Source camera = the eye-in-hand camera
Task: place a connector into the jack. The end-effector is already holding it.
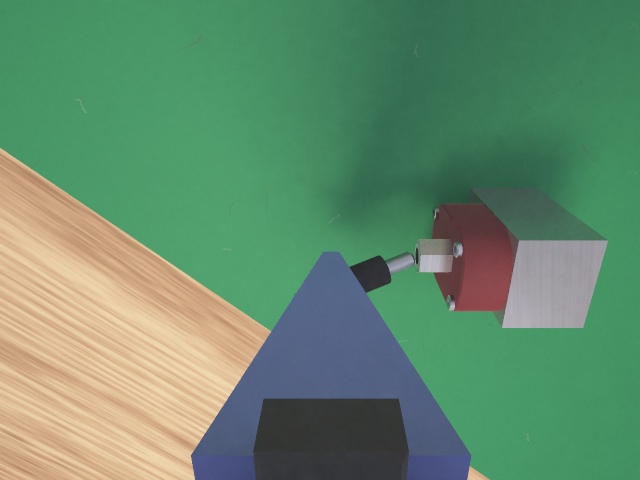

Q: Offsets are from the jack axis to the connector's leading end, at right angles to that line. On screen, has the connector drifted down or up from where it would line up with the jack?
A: Down
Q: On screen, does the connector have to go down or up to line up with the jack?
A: Up
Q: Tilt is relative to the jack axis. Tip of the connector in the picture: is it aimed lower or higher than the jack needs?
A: higher
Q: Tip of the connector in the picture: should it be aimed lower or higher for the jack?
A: lower
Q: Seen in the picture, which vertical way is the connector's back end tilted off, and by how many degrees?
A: Down, 21°
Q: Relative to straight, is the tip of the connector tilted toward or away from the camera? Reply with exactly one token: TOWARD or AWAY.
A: AWAY
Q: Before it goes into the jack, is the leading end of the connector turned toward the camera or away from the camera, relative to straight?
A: away
